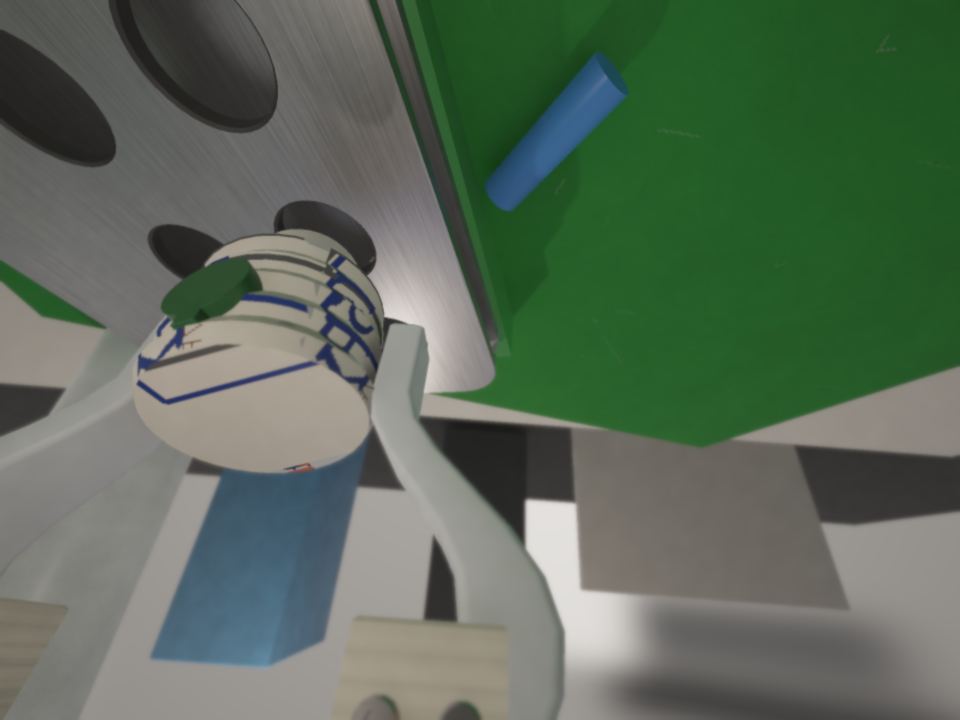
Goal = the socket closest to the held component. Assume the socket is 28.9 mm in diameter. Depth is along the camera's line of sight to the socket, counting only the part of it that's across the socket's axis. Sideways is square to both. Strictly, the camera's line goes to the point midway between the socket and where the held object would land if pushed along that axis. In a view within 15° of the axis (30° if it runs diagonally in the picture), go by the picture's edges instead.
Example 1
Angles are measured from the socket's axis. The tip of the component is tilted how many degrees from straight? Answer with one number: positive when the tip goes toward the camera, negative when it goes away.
-16°
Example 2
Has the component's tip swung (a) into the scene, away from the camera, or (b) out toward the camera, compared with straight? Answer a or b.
a
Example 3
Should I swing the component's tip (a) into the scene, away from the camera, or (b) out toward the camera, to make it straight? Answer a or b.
b
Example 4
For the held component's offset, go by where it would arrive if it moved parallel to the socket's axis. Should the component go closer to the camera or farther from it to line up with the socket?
Farther
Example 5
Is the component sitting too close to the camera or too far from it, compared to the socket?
Too close
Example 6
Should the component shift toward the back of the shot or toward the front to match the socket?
Toward the back
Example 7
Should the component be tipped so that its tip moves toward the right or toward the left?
Its tip should move toward the right.
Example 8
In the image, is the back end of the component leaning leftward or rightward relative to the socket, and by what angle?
Rightward, 4°
